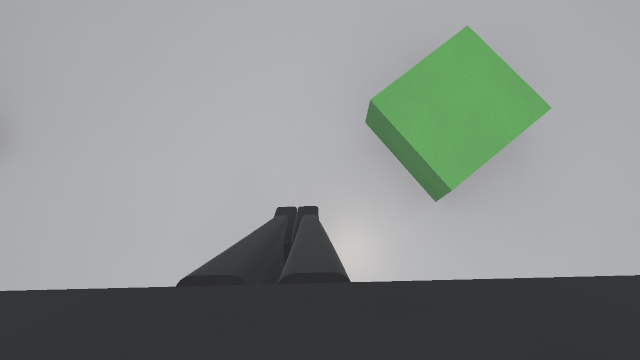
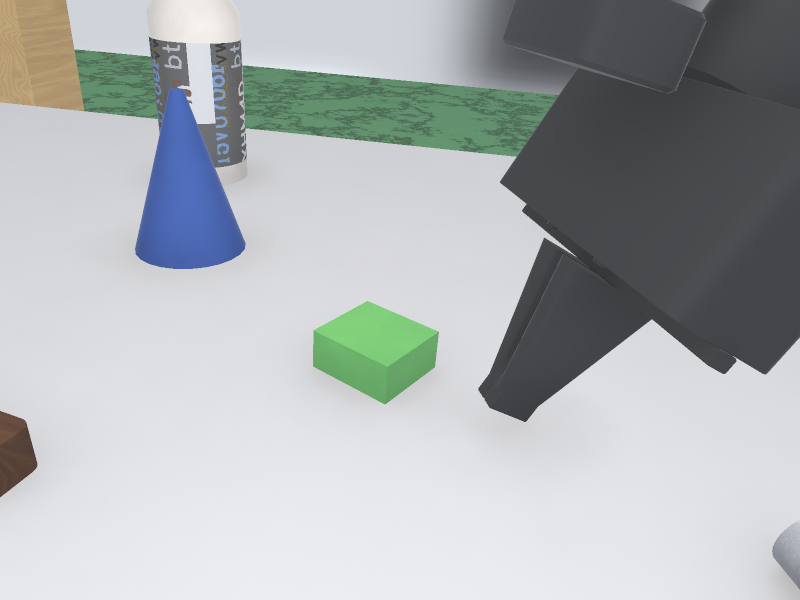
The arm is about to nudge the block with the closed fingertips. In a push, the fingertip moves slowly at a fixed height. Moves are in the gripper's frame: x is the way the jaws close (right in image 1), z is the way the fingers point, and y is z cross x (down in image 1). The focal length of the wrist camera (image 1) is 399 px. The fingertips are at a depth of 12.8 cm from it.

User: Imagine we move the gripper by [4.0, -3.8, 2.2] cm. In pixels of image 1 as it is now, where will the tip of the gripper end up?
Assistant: [413, 104]

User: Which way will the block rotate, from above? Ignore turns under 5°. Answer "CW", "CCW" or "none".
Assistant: CW
